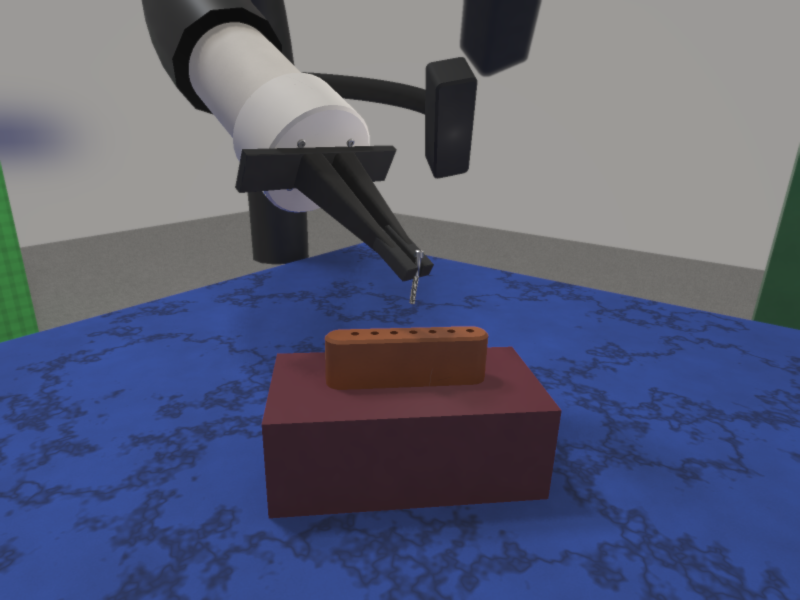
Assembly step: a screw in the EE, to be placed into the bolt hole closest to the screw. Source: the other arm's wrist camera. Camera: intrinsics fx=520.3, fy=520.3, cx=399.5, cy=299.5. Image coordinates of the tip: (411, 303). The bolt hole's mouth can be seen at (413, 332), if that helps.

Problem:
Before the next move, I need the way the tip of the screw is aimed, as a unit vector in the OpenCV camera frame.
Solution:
[-0.14, 0.96, 0.25]
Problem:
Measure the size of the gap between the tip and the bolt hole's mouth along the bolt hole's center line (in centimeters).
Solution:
1.62
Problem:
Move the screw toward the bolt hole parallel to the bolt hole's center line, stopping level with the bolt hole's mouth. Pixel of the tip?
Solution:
(410, 332)
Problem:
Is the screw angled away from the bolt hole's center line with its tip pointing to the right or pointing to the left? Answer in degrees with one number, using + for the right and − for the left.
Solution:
-6
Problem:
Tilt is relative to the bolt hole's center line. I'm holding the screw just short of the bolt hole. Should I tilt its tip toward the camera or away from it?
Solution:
Away from the camera.
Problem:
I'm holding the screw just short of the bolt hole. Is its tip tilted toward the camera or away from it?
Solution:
Toward the camera.
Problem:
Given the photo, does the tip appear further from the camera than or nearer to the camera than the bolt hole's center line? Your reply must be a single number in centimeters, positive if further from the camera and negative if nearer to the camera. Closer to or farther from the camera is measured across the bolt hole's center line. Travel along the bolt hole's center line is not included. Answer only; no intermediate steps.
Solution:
-0.01
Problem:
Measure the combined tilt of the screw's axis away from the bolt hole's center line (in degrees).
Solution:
8
